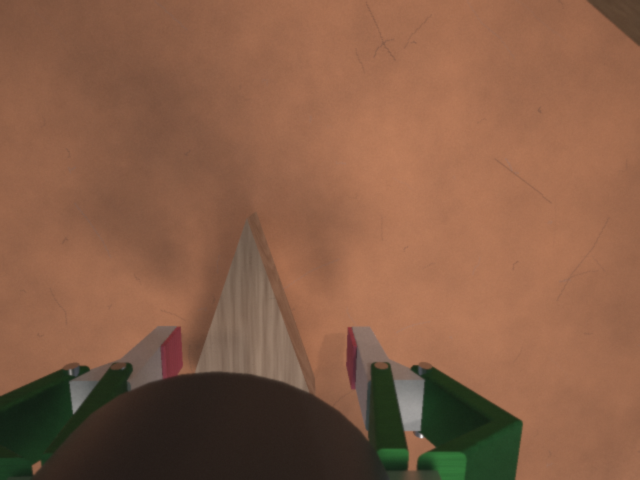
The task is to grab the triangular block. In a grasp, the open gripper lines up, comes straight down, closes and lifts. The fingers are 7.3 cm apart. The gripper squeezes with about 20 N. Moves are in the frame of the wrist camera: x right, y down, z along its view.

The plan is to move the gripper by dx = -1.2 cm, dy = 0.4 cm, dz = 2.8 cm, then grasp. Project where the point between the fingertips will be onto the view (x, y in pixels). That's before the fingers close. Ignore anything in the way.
[249, 337]

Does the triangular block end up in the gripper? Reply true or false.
true

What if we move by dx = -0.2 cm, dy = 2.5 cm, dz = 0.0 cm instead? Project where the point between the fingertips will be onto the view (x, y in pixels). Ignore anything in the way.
[261, 402]

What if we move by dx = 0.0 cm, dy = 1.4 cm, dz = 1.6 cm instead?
[270, 364]
